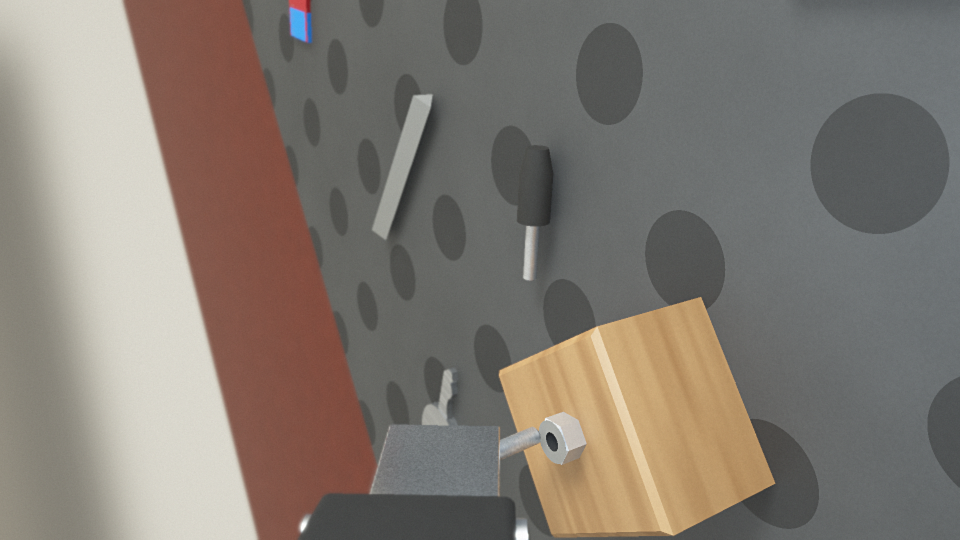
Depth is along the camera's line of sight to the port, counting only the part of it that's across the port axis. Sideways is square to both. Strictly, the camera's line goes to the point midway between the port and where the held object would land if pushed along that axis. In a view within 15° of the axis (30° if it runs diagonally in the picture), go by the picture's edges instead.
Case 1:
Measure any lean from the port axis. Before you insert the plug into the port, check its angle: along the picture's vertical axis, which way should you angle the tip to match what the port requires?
Down
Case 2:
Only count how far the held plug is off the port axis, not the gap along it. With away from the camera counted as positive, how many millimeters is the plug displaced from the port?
5 mm
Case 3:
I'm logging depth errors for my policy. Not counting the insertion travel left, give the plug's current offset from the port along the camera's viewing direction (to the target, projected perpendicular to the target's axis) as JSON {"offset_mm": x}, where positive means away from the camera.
{"offset_mm": 5}
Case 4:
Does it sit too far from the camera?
Yes.
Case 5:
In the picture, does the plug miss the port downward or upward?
It misses upward in the picture.
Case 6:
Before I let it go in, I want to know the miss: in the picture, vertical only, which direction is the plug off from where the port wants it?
Up
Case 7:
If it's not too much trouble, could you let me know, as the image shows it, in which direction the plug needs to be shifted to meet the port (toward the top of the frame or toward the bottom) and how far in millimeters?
Toward the bottom of the frame, 3 mm
